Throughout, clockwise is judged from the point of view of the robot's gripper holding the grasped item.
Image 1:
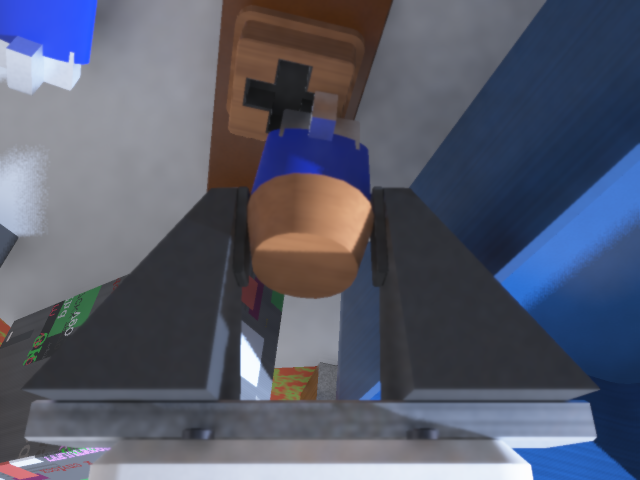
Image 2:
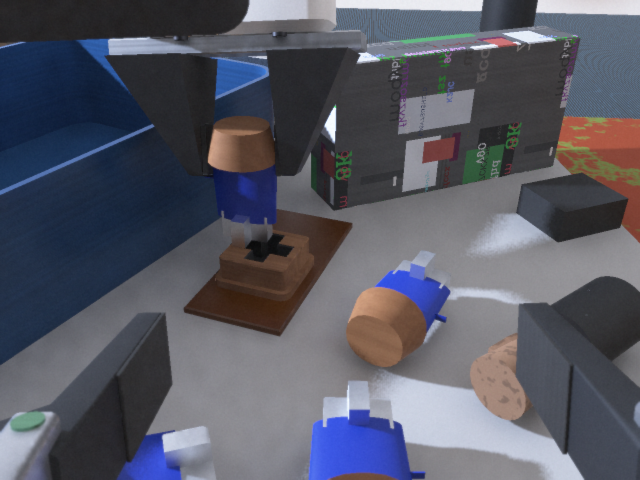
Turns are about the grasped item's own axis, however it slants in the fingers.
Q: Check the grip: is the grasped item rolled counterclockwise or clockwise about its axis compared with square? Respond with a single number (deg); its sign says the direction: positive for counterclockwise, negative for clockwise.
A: -8.3
